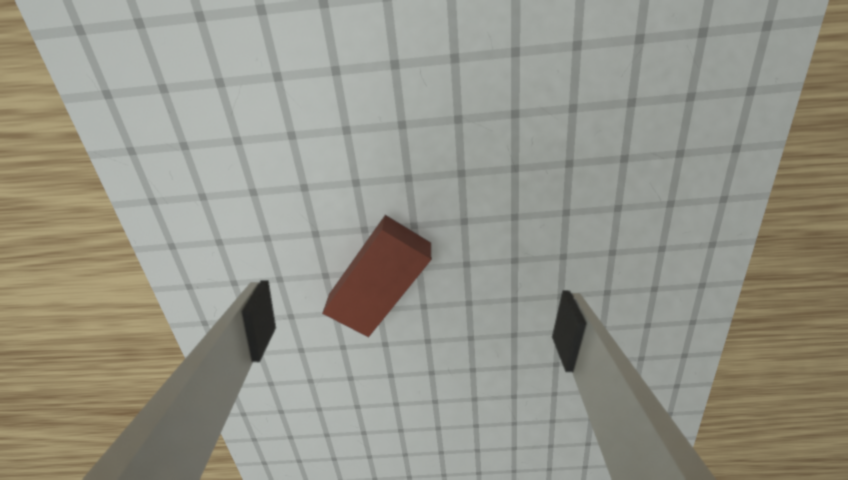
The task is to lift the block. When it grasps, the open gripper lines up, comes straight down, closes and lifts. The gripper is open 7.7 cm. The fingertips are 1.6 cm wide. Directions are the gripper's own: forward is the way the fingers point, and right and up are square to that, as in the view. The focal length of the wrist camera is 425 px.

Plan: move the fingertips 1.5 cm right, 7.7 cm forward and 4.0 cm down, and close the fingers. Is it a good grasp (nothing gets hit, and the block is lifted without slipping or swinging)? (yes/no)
no
